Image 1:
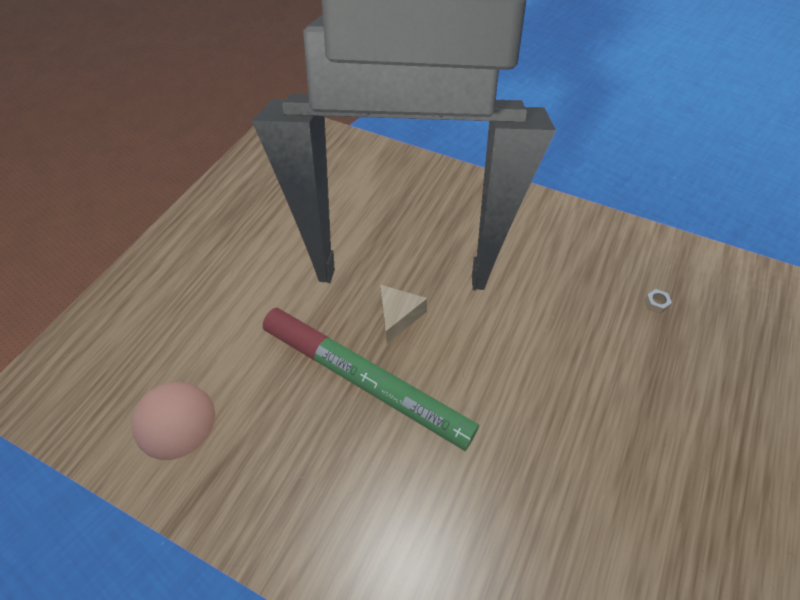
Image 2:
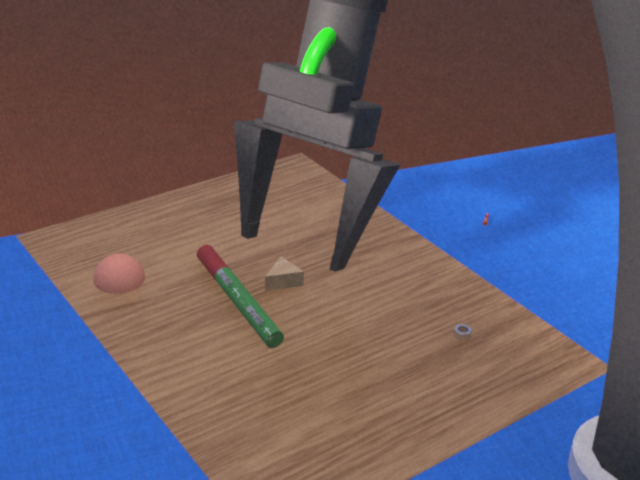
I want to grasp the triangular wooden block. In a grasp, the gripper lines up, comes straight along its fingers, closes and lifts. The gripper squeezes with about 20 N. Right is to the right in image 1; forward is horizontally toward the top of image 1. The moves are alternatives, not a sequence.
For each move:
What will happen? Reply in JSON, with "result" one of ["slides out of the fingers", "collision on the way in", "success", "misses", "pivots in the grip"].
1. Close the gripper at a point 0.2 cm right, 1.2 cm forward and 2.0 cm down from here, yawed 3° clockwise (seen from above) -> {"result": "misses"}
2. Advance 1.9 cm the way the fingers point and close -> {"result": "success"}
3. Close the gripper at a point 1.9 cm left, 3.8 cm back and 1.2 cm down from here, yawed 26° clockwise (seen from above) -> {"result": "misses"}
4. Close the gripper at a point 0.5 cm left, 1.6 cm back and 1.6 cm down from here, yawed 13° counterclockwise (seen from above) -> {"result": "collision on the way in"}
